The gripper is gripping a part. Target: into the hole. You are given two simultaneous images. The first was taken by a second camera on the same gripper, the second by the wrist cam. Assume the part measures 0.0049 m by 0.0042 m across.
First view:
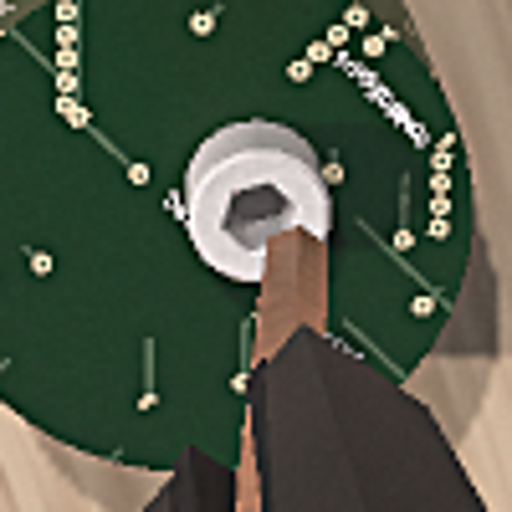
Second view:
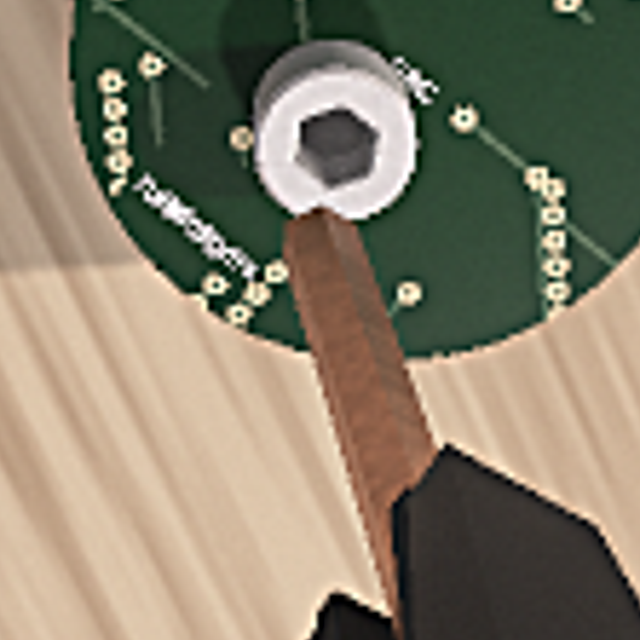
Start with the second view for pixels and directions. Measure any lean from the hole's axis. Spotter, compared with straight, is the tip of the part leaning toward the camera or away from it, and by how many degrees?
Toward the camera, 6°

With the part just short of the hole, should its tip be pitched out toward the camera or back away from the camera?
Back away from the camera

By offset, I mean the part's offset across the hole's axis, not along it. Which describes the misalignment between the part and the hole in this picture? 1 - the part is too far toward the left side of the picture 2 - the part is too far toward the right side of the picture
1

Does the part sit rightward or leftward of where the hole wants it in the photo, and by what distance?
Leftward, 2 mm

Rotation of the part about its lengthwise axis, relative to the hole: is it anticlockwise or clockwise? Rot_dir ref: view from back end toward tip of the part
Anticlockwise

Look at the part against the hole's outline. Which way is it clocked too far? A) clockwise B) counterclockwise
B

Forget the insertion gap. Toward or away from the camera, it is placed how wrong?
Too far away from the camera

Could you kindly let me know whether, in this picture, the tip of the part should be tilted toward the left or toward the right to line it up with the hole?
The tip should be tilted toward the right.

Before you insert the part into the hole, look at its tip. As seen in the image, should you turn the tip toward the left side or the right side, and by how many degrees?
The right side, 6 degrees

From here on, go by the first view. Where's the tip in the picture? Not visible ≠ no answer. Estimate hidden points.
[295, 256]

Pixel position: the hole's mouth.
[260, 218]

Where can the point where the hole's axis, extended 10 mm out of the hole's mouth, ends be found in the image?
[269, 270]

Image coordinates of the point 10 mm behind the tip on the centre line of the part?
[292, 299]

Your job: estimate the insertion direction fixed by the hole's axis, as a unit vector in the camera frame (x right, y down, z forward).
[0.00, -0.21, 0.98]

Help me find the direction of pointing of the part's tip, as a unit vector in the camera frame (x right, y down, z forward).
[0.10, -0.10, 0.99]

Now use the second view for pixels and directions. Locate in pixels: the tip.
[318, 238]

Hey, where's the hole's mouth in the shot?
[335, 147]

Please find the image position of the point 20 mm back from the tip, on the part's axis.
[369, 394]

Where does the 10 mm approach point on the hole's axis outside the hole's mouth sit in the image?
[341, 197]

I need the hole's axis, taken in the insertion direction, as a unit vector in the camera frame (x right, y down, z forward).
[0.00, -0.21, 0.98]

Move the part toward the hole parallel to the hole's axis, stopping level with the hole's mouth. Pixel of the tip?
[312, 176]

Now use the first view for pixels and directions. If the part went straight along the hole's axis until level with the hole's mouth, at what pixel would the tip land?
[283, 195]

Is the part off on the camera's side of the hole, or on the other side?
the camera's side

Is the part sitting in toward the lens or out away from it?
in
